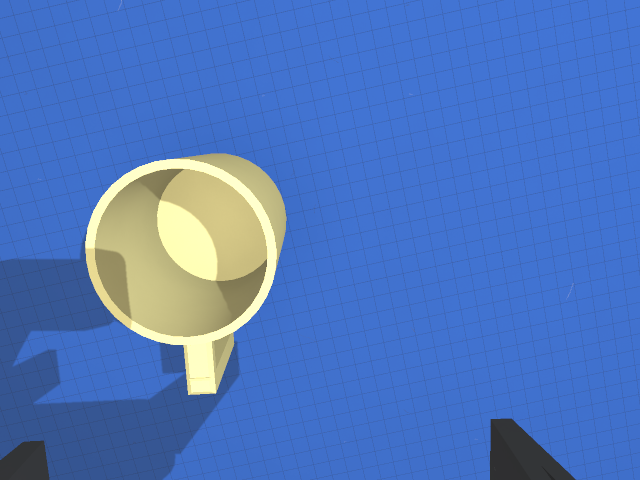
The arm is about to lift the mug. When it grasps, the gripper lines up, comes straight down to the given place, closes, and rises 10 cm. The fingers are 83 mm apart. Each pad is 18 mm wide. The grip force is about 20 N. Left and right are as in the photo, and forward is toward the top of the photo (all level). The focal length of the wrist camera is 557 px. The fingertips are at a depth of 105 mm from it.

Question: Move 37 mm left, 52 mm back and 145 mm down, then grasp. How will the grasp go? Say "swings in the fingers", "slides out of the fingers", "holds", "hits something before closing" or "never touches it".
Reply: holds

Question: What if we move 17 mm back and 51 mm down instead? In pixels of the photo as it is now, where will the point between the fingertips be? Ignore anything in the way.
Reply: (284, 423)
